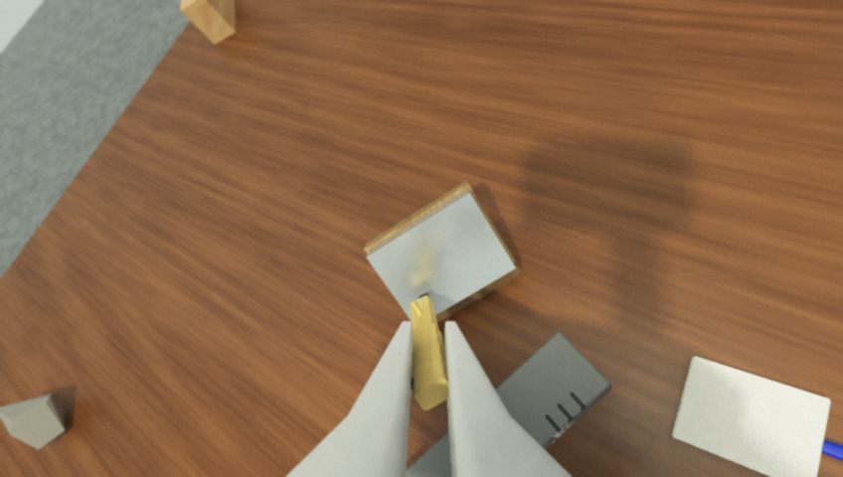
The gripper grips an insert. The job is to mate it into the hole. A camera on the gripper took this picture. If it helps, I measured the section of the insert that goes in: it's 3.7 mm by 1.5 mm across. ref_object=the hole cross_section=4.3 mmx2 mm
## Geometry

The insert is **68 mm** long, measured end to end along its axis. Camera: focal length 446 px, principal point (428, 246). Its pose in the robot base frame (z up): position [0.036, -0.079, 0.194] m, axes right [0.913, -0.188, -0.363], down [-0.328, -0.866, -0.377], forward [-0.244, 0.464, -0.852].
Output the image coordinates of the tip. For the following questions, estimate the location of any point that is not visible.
(421, 299)
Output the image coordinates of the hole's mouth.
(423, 296)
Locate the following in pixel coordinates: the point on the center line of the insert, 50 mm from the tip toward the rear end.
(429, 360)
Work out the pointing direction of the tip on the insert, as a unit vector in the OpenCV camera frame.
[-0.07, -0.25, 0.97]
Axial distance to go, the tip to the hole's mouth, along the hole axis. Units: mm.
3 mm
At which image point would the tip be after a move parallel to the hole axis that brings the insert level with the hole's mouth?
(421, 296)
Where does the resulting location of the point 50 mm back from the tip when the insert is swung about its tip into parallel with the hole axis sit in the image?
(422, 365)
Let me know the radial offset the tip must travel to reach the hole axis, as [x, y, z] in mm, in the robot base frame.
[1.0, 0.0, -0.3]
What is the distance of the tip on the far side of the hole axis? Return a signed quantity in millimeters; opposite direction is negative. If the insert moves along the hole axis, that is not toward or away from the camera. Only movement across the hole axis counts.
0
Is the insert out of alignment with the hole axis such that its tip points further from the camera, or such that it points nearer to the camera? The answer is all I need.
Further
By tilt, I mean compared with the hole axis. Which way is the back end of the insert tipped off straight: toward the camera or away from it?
The back end is tipped toward the camera.
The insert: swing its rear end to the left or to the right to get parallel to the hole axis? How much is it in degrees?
Left, 2.6 degrees
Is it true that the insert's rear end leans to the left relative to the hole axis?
No
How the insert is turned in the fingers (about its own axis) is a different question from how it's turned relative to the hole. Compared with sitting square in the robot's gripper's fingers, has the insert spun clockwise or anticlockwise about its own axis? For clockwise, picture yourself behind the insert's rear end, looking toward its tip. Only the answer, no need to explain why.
Anticlockwise
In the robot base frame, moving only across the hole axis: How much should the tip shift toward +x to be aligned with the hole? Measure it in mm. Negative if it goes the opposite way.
1
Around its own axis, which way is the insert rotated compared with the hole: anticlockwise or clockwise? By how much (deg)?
Unclear from this view: somewhere between 17.0 degrees clockwise and 11.0 degrees anticlockwise. A closer look or another angle would help.
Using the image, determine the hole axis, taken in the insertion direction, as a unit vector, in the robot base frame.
[-0.16, 0.69, -0.71]
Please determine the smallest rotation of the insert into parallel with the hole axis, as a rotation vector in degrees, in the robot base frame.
[1, -2, -2]
